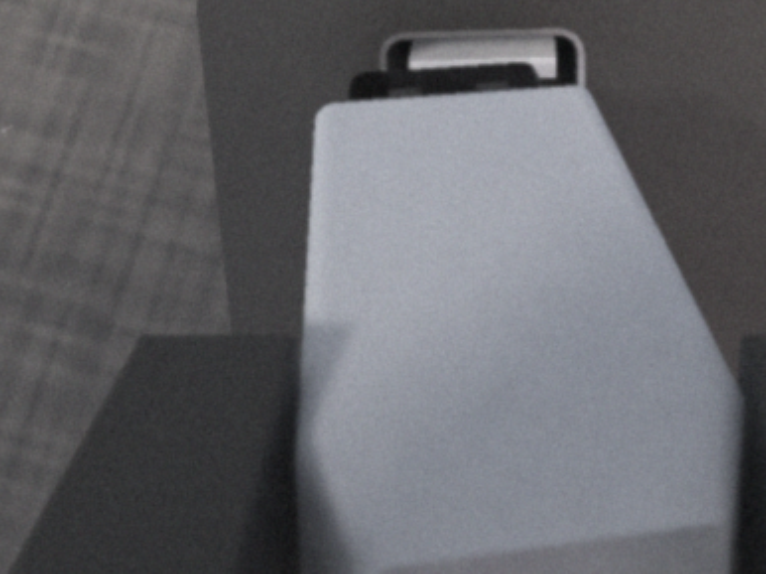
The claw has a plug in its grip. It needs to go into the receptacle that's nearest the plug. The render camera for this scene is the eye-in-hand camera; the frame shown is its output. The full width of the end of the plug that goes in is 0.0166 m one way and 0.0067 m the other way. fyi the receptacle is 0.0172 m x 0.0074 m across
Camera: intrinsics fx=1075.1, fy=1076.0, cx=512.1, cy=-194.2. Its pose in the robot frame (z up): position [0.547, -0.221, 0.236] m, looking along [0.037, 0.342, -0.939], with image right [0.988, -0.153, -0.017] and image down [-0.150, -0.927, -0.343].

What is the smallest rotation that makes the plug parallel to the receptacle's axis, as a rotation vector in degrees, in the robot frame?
[2, -8, -5]

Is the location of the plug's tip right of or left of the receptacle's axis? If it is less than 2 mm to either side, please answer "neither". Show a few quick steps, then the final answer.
Tip at (444, 100), receptacle at (482, 73)
Gap along the axis ≈ 2.7 mm
Pushed straight in, it lands at (446, 85)
Its miss has a component of 35.0 px left
Scale that way ≈ 11.09 px/mm
Offset = 35.0 / 11.09 = 3.2 mm
=> Left

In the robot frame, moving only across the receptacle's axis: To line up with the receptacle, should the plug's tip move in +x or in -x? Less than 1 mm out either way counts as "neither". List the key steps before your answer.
Move right ≈ 3.2 mm, along [0.97, -0.23, -0.07]
Move away from the camera ≈ -1.5 mm, along [-0.23, -0.80, -0.56]
x: 3.2 × 0.97 + -1.5 × -0.23 = 3.4 mm
=> +x

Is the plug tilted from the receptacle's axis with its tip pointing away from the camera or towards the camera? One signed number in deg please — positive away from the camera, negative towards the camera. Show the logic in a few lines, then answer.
Tip at (444, 100)
30 mm back along its center line: (488, 321)
If it were straight, that would be at (413, 351)
The difference has a component of 31.5 px towards the camera
At about 13.99 px/mm, that's 31.5 / 13.99 = 2.3 mm
Its back end leans asin(2.3 / 30) = 4° that way, so its tip points away from the camera
=> 4

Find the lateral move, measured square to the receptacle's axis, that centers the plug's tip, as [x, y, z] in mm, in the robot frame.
[3.4, 0.5, 0.6]

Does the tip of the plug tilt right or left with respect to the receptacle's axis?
Left

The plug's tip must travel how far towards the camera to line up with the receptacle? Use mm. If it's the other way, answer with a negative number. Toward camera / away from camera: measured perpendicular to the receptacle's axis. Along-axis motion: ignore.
1.5

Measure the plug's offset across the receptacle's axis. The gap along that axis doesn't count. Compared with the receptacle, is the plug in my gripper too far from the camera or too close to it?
It's too far from the camera.

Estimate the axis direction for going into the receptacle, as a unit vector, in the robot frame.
[0.07, 0.56, -0.83]
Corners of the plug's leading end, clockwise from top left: (347, 71), (537, 58), (537, 128), (350, 143)
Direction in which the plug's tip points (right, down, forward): [-0.15, -0.18, 0.97]
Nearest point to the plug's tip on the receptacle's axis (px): (481, 88)
